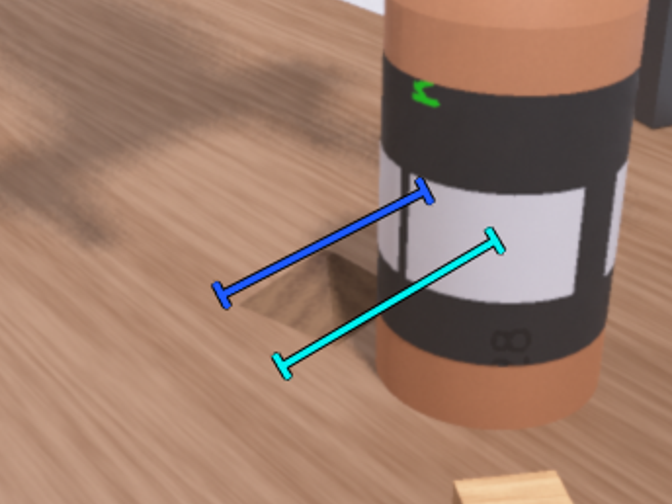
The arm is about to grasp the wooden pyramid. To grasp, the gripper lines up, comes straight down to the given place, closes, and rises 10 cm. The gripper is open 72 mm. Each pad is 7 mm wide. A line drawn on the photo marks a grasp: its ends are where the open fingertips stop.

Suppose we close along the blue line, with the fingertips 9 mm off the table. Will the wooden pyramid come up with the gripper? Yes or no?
No
